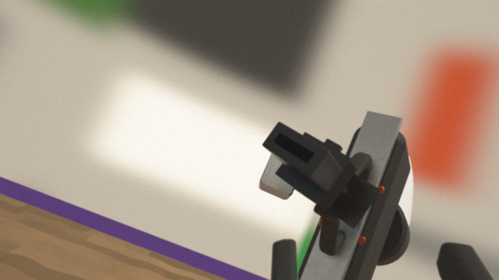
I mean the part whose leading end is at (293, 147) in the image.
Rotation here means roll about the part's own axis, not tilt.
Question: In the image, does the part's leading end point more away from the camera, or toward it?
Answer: Toward
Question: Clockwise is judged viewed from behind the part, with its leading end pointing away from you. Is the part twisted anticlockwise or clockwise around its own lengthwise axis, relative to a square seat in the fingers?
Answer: Anticlockwise
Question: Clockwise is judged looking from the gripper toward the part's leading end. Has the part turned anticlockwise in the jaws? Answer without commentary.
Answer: Yes
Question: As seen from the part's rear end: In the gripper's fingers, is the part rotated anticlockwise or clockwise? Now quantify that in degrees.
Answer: 13° anticlockwise
